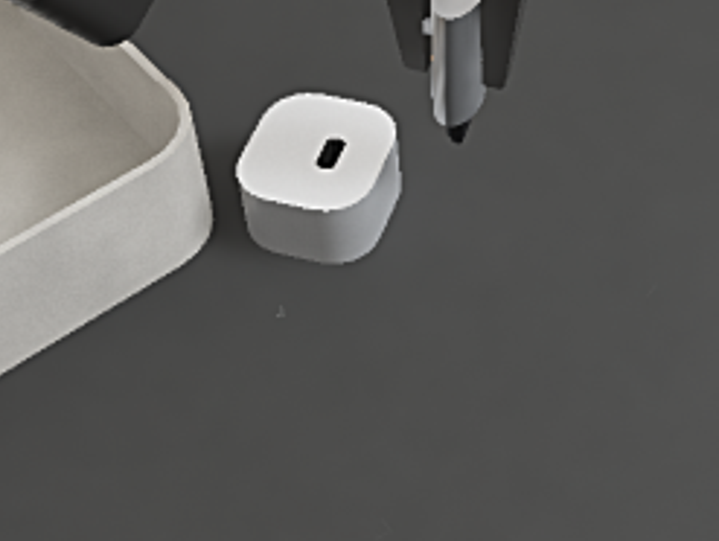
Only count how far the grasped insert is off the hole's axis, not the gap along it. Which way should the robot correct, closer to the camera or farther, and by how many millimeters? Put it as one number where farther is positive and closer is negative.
+10 mm
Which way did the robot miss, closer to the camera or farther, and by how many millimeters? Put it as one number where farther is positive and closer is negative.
-10 mm
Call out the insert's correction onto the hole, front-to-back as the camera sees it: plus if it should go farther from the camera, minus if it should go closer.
+10 mm
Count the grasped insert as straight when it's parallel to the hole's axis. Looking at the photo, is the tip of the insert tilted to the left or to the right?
To the left.
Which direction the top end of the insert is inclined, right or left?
It is inclined to the right.
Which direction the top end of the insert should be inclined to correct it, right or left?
It should be inclined to the left.
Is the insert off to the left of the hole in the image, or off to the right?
It's off to the right.
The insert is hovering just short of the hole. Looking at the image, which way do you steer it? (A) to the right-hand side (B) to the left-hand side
B
